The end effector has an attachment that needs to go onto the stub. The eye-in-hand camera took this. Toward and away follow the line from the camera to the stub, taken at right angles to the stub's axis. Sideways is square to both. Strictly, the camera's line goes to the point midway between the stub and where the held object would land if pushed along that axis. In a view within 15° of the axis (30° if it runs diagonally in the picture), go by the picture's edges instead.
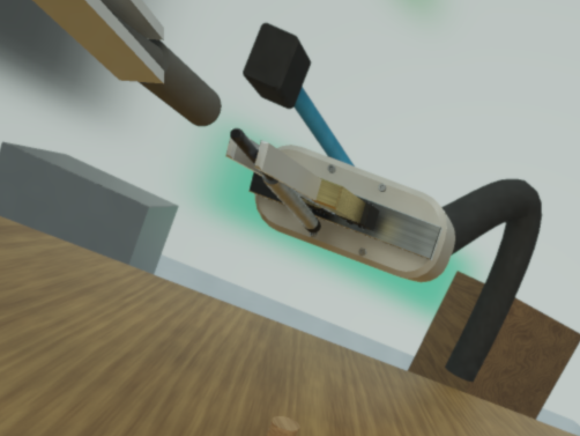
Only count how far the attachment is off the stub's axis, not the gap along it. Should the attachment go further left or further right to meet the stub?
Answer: right
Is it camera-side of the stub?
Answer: Yes.
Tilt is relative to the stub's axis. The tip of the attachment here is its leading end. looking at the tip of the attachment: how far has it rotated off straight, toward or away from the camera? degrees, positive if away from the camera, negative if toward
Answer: -7°
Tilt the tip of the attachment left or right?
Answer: Left
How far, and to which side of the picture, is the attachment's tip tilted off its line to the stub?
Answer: 8° to the right
